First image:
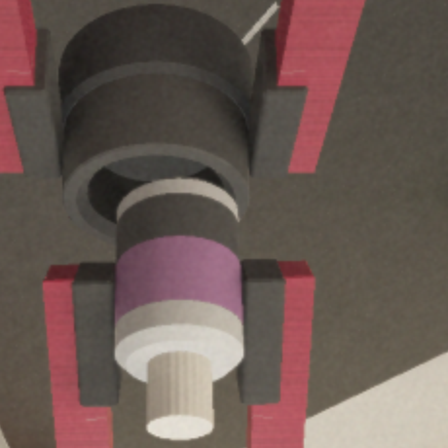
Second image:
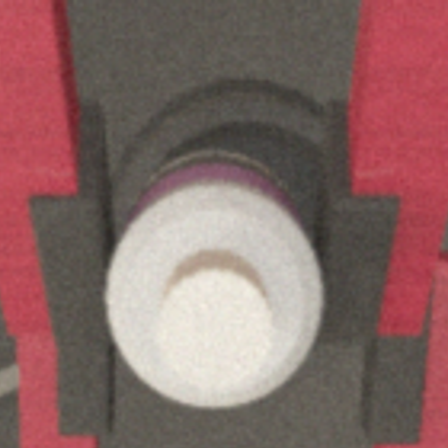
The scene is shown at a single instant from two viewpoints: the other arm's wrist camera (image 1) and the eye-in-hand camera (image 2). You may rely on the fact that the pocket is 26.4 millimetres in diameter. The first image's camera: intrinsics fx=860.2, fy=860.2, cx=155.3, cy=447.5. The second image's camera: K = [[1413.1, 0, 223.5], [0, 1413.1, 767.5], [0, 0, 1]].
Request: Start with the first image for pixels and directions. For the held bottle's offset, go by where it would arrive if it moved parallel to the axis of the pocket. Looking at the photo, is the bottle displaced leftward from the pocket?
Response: No
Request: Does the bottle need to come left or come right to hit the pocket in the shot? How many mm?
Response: Left, 4 mm
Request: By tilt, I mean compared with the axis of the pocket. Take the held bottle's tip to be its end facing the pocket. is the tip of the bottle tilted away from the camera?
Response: yes
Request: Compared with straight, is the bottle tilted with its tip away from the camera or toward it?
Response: It's tilted with its tip away from the camera.
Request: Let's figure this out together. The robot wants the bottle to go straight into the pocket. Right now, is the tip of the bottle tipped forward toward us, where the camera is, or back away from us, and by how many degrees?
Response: Back away from us, 3 degrees.
